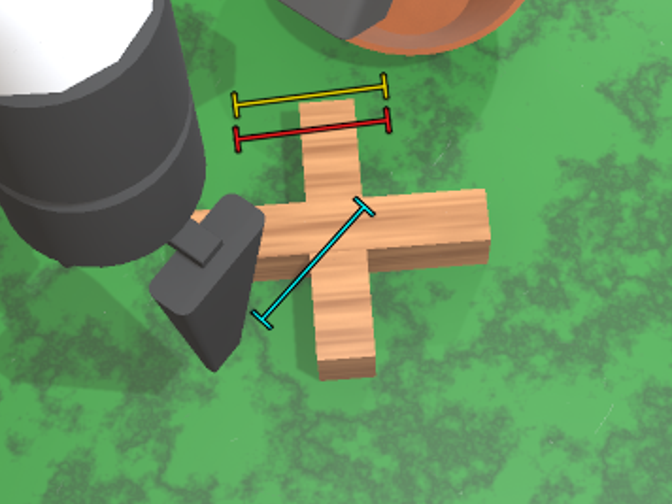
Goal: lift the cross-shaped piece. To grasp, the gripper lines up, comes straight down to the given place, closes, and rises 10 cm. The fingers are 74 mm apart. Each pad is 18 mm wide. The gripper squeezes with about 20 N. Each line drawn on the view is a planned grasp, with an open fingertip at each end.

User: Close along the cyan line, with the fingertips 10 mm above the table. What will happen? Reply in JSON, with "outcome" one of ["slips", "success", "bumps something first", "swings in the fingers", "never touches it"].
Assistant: {"outcome": "bumps something first"}
